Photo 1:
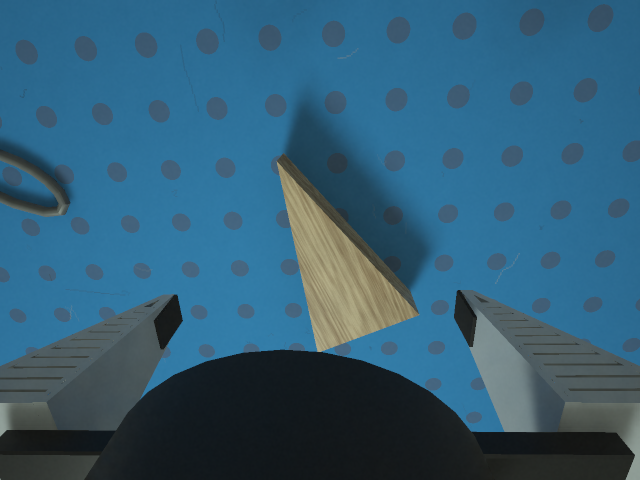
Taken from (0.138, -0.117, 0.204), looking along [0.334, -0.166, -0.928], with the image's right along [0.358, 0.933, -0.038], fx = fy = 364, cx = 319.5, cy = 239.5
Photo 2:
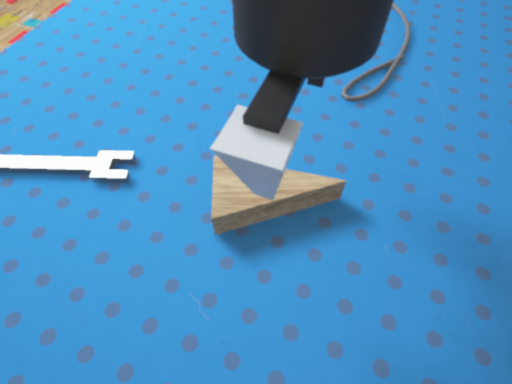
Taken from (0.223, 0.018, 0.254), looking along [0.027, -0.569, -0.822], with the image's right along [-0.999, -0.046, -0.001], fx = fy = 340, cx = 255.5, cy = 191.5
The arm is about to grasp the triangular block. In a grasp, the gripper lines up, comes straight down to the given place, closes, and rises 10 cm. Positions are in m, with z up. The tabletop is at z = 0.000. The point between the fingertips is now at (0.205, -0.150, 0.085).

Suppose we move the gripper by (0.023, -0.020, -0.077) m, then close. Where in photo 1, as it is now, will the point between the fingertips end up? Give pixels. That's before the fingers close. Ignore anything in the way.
(304, 276)

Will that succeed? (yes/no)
no

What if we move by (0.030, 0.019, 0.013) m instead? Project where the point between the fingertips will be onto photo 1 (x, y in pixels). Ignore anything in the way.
(391, 376)

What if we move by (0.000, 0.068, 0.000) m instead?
(495, 249)

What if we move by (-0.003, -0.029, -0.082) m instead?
(275, 241)

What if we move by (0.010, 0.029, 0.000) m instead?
(396, 303)
